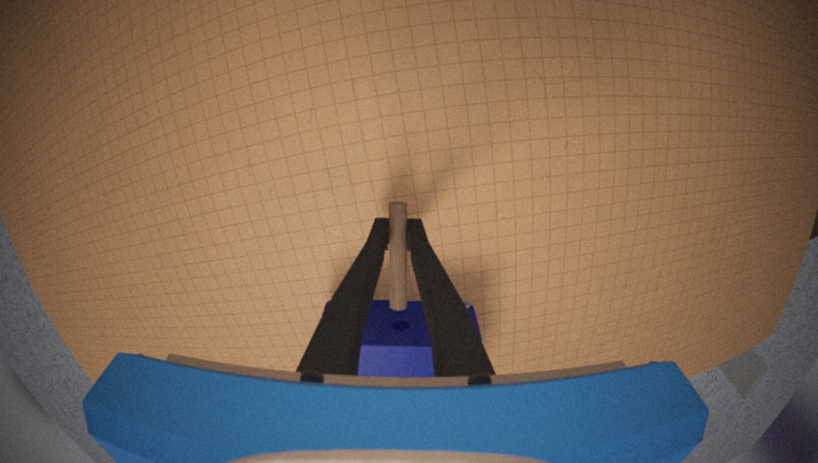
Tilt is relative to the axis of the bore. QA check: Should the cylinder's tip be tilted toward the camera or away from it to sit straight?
The tip should be tilted 10.2° away from the camera.

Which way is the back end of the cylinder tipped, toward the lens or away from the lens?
Away from the lens

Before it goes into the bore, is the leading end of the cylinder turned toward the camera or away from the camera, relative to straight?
toward

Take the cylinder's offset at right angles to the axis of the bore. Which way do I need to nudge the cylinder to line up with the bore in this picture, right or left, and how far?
Right, 1.3 mm

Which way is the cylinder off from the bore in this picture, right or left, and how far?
Left, 1.3 mm

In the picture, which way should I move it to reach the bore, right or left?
right
